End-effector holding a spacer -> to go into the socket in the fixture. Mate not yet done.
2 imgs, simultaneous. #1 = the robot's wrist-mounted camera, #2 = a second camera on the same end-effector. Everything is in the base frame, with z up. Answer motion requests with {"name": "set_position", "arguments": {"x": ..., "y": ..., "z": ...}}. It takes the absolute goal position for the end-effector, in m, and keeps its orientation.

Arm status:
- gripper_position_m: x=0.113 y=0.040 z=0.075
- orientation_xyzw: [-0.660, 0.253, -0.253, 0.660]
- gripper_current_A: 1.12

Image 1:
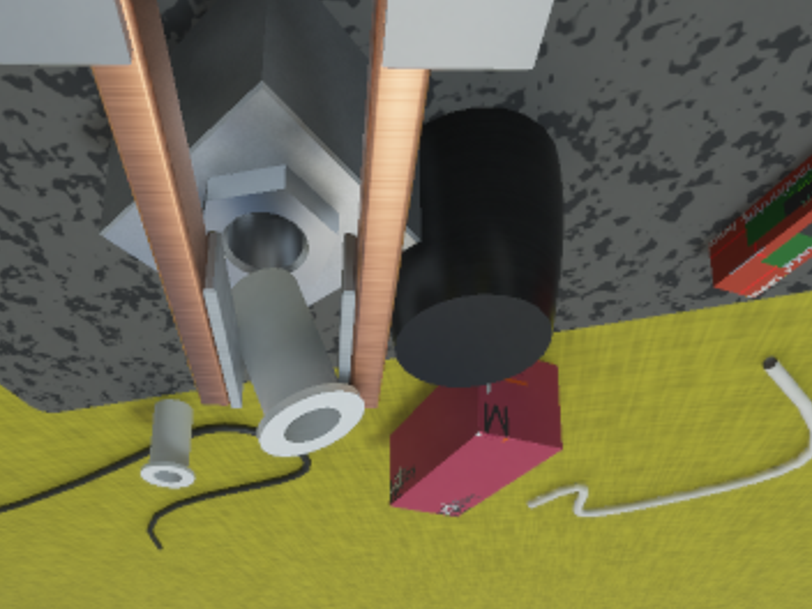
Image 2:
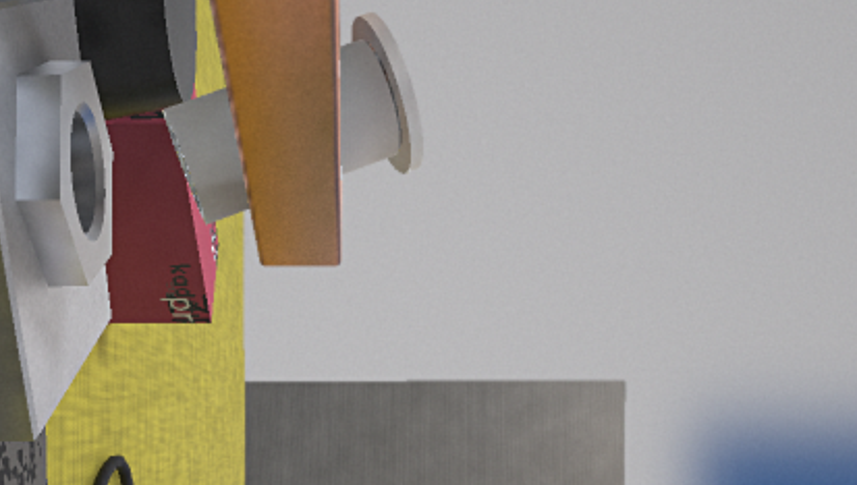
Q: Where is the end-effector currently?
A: x=0.113 y=0.040 z=0.075

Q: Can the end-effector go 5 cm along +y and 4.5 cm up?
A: {"name": "set_position", "arguments": {"x": 0.113, "y": 0.090, "z": 0.120}}
